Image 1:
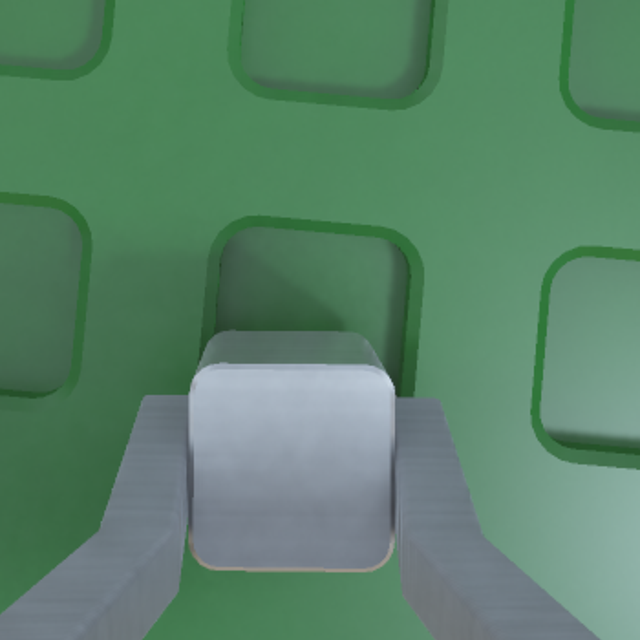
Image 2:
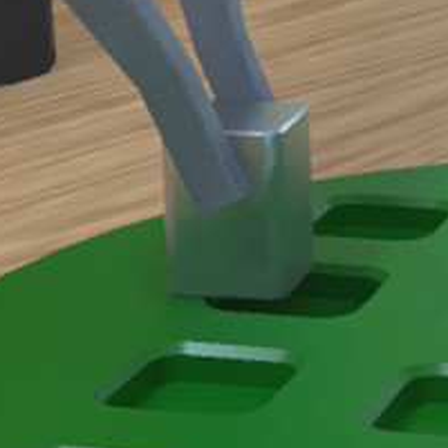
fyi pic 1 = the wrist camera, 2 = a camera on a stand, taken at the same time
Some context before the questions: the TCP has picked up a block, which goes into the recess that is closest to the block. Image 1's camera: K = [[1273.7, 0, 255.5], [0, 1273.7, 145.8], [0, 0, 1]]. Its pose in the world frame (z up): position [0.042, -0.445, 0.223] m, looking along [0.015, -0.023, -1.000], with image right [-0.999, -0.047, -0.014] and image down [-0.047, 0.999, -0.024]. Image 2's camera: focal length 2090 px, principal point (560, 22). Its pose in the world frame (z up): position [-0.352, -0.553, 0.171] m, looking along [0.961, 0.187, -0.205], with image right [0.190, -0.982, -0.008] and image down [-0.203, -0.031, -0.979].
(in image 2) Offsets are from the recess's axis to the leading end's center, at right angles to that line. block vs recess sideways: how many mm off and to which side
11 mm, left
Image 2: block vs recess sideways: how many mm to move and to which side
11 mm, right
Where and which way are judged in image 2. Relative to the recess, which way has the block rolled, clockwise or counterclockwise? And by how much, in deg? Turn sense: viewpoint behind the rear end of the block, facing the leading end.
Counterclockwise, 4.8°
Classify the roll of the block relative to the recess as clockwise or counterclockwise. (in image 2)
Counterclockwise
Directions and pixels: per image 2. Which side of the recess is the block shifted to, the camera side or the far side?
The far side, 7 mm.
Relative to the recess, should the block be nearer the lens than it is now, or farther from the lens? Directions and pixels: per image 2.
Nearer
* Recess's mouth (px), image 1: (310, 329)
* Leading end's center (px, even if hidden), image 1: (288, 415)
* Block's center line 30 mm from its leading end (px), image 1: (291, 459)
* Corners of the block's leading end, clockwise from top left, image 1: (208, 334), (369, 335), (368, 497), (207, 495)
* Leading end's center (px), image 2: (242, 279)
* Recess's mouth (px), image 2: (298, 287)
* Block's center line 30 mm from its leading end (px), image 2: (236, 138)
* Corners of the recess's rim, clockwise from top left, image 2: (204, 306), (258, 261), (388, 270), (343, 316)
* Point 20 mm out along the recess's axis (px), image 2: (295, 193)
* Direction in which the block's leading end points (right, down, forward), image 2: [0.01, 0.98, 0.21]
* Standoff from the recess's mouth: 0 mm
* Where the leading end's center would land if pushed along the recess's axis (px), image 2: (242, 280)
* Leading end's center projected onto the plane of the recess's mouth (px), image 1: (288, 415)
